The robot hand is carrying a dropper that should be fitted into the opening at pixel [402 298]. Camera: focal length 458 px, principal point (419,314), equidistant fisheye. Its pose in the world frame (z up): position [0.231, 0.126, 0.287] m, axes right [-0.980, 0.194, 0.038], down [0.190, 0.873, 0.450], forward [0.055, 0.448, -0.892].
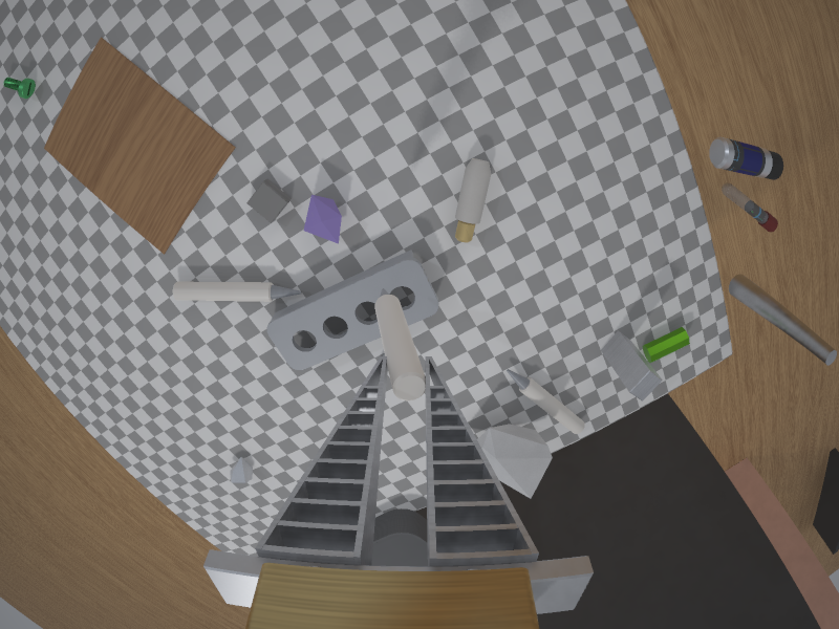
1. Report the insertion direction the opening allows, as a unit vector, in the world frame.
[0.00, 0.00, -1.00]
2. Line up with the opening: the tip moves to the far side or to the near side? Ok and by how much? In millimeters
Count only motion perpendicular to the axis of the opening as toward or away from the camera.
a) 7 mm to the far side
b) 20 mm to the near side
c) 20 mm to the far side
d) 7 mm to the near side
c
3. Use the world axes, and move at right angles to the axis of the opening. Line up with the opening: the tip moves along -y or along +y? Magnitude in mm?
22 mm +y
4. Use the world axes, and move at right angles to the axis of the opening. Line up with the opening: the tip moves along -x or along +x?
-x
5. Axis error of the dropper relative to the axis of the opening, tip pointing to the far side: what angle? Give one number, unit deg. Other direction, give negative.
1
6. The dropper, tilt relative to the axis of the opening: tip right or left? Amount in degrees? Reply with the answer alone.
8 deg left
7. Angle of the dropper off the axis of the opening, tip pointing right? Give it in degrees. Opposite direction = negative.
-8
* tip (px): (383,290)
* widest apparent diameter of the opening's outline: 26 px
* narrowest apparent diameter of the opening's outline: 24 px
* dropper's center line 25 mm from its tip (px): (388,309)
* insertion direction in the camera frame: [-0.04, -0.45, 0.89]
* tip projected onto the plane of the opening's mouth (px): (385,269)
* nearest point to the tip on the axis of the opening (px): (402,322)
